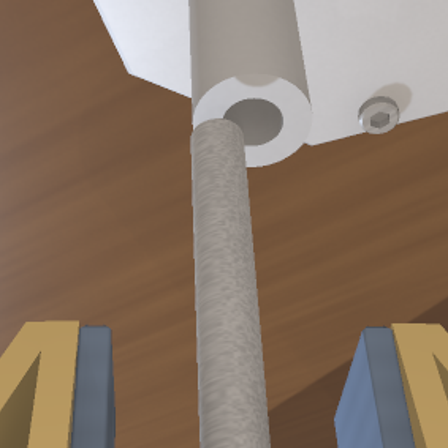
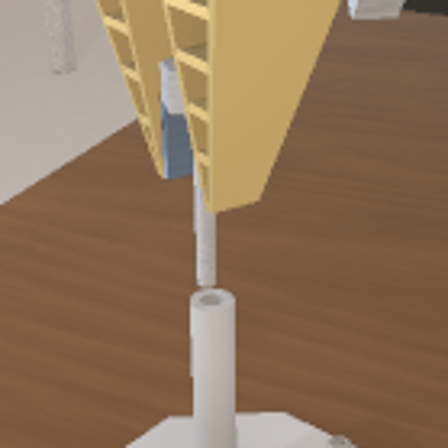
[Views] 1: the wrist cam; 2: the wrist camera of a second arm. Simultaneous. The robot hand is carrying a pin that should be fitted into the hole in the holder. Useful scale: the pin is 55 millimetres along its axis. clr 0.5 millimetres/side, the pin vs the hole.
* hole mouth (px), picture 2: [212, 299]
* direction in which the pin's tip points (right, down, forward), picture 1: [-0.07, -0.78, 0.63]
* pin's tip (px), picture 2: [207, 282]
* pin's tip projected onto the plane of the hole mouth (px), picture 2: [207, 293]
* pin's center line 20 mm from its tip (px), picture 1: [227, 314]
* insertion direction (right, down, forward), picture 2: [0.09, 0.86, 0.51]
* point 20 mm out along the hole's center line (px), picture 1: [269, 288]
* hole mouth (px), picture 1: [252, 122]
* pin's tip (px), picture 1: [217, 139]
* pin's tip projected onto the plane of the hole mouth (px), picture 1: [216, 117]

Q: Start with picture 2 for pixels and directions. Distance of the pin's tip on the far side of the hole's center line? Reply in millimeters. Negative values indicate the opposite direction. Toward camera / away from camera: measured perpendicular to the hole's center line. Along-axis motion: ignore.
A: 3

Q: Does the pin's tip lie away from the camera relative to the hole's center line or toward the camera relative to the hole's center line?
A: away
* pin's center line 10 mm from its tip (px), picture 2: [206, 246]

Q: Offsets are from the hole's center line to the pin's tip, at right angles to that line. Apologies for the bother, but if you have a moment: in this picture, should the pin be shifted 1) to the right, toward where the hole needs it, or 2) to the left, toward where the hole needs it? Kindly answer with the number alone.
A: 1

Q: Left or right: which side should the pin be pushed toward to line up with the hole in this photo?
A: right
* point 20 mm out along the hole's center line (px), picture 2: [210, 227]
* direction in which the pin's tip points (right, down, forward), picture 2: [0.09, 0.86, 0.51]
